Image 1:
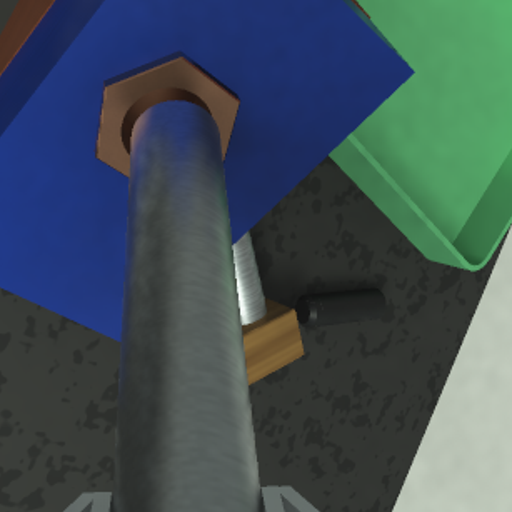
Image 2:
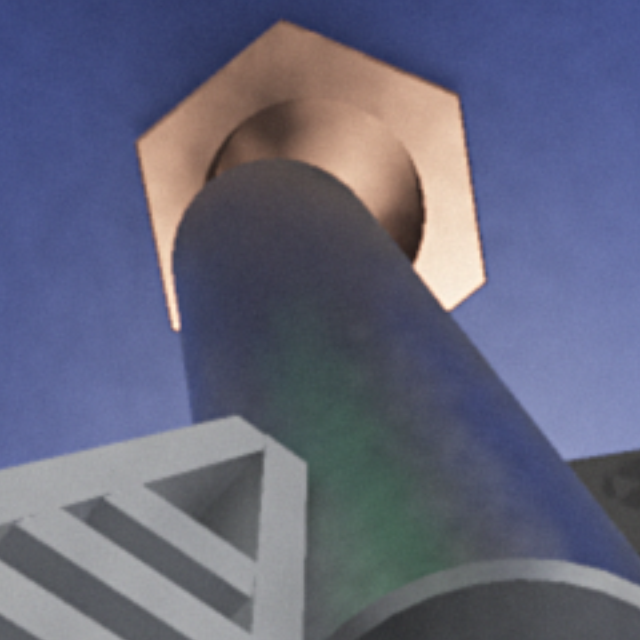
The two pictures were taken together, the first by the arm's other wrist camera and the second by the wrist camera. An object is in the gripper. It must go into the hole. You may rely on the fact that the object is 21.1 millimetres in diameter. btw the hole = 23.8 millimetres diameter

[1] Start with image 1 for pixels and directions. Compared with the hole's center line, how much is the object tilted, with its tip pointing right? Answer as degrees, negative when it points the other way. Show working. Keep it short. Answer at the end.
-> Tip at [175, 140]
50 mm back along its center line: [180, 285]
If it were straight, that would be at [217, 281]
The difference has a component of 37.0 px left
At about 5.35 px/mm, that's 37.0 / 5.35 = 6.9 mm
Its rear end leans asin(6.9 / 50) = 8° that way, so its tip points right
=> 8
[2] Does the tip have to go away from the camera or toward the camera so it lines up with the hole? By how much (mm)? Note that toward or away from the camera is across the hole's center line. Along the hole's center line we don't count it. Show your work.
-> Tip at [175, 140], hole at [167, 130]
Gap along the axis ≈ 13.4 mm
Pushed straight in, it lands at [167, 112]
Its miss has a component of 17.8 px toward the camera
Scale that way ≈ 3.48 px/mm
Offset = 17.8 / 3.48 = 5.1 mm
=> away, 5.1 mm
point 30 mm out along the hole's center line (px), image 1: [187, 199]
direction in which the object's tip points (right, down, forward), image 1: [-0.03, -0.69, 0.73]
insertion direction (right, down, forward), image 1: [-0.17, -0.67, 0.72]
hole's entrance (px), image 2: [314, 213]
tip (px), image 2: [278, 265]
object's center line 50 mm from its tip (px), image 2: [334, 396]
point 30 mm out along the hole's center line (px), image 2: [309, 241]
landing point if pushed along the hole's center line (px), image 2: [282, 252]
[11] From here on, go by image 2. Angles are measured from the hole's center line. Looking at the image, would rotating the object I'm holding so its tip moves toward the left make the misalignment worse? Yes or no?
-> Yes
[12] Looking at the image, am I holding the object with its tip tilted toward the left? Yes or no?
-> Yes
